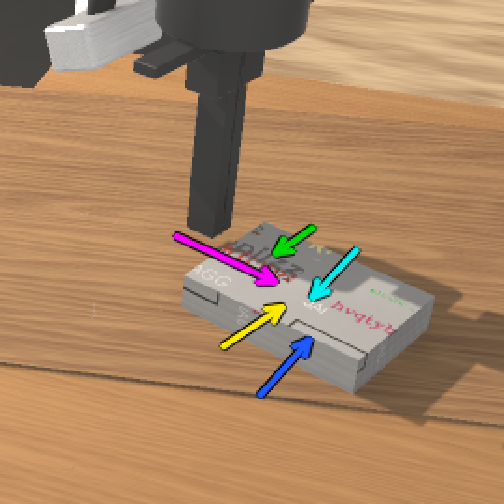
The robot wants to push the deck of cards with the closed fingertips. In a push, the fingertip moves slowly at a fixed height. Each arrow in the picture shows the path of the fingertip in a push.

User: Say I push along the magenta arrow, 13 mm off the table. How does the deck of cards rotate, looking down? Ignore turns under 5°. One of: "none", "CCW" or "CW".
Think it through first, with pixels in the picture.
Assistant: The push goes from (176, 235) to (274, 281).
In the picture, it goes mostly right.
The center of mass is at (305, 301). Projected to the push's height, it's at (306, 296).
The push's line passes through the center of mass.
Pushing right, through the center of mass, slides it with almost no turn.
Answer: none
